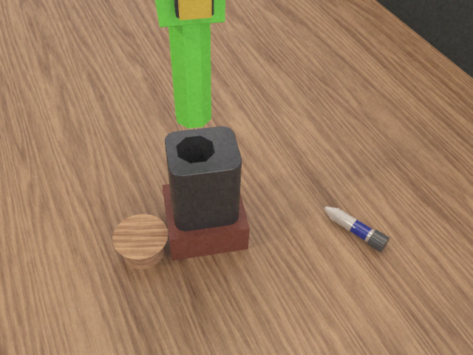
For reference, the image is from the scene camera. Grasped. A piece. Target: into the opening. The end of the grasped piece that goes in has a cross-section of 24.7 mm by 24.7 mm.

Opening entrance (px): (195, 149)
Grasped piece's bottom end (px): (193, 116)
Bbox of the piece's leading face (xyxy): [175, 104, 211, 128]
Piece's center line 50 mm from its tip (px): (190, 57)
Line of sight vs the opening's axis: 45°
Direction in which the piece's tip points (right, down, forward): [-0.03, 0.66, 0.75]
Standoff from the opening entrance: 32.6 mm
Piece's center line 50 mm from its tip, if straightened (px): (190, 57)
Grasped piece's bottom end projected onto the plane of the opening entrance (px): (194, 148)
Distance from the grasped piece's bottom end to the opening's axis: 1.1 mm
